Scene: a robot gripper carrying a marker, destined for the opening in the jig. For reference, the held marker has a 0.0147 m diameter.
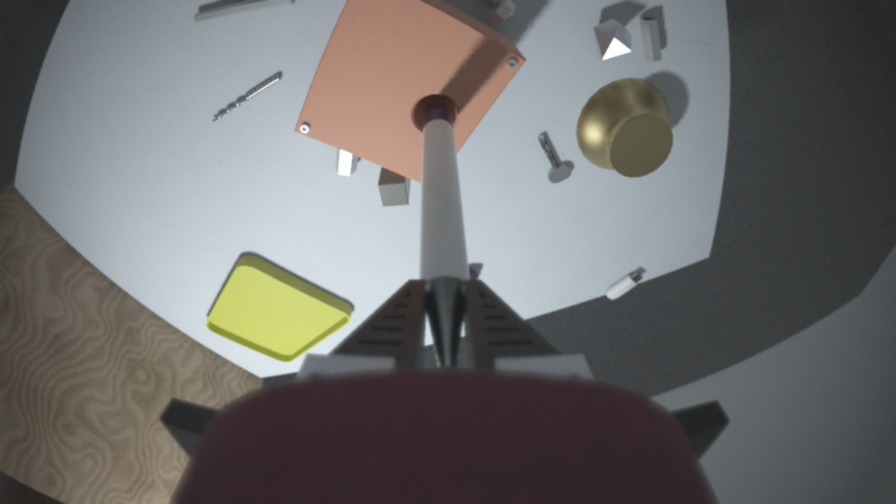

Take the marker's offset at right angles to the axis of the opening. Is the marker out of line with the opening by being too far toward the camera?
No

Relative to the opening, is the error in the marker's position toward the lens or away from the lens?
Away from the lens

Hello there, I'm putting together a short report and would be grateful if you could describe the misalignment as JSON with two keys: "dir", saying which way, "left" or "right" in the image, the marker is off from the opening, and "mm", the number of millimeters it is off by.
{"dir": "right", "mm": 1}
